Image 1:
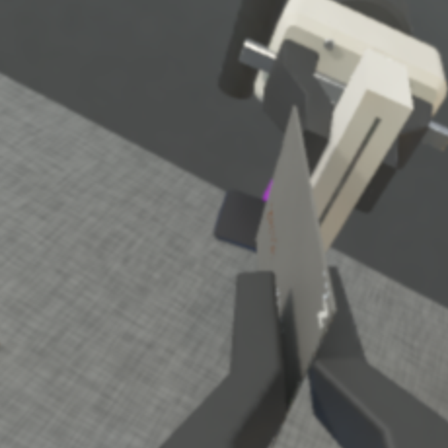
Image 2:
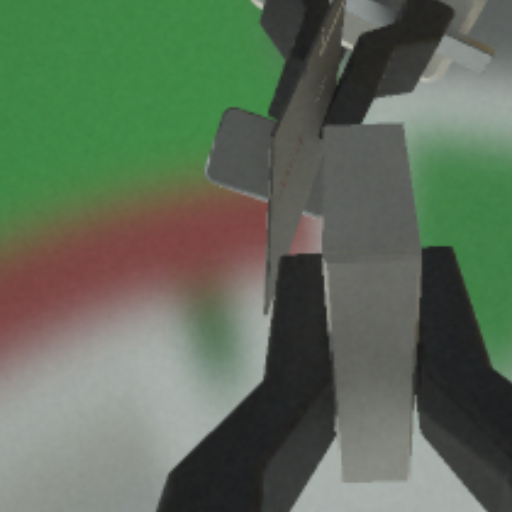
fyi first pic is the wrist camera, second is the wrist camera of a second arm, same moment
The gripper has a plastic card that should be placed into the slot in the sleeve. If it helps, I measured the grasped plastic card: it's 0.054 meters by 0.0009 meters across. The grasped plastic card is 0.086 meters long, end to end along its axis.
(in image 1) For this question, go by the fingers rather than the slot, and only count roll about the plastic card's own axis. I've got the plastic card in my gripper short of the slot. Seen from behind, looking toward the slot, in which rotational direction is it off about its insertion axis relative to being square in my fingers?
Clockwise
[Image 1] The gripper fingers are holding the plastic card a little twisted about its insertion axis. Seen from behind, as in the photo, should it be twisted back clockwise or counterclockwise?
Counterclockwise
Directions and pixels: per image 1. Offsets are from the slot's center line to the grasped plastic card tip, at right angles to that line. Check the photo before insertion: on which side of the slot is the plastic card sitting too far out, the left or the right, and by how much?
The left, 22 mm
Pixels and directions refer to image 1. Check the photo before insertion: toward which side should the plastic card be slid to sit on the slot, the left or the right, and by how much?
The right, 22 mm
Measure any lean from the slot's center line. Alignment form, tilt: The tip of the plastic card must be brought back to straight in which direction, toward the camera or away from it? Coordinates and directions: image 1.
The tip must be brought back 2° away from the camera.
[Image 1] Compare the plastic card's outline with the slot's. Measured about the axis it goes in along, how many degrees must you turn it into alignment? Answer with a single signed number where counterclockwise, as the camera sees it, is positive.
-8 degrees
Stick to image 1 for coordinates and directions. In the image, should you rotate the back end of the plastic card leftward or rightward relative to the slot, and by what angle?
Leftward, 11°
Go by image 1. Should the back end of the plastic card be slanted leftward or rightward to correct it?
It should be slanted leftward.
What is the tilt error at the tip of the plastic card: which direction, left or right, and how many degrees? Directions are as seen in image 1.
Left, 11°
